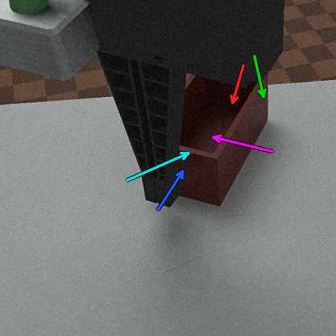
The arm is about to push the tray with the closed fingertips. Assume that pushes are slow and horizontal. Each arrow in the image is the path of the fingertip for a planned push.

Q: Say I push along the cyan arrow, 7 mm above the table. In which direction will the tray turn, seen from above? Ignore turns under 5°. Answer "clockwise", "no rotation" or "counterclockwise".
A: counterclockwise
